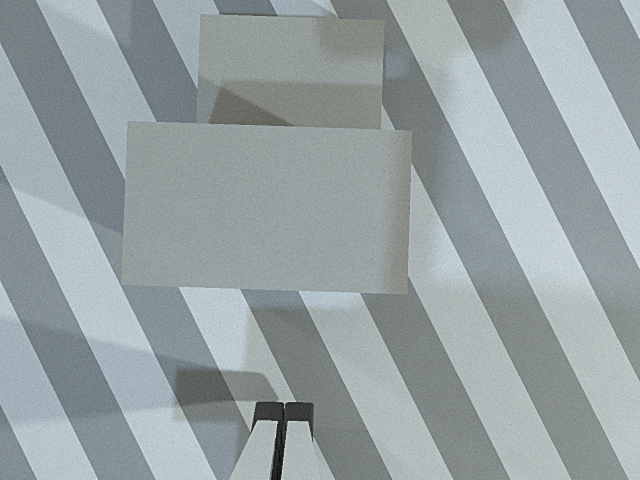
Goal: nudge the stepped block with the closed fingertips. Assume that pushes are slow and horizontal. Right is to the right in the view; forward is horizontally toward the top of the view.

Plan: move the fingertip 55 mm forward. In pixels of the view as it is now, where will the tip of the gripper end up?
(286, 241)

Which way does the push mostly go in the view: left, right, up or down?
up

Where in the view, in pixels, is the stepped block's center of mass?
(283, 184)

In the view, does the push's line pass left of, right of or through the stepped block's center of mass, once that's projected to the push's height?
Through it

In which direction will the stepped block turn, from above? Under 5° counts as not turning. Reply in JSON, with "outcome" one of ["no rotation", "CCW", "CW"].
{"outcome": "no rotation"}

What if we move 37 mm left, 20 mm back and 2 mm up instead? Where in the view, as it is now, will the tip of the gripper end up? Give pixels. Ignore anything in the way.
(168, 476)

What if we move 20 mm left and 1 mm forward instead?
(222, 408)
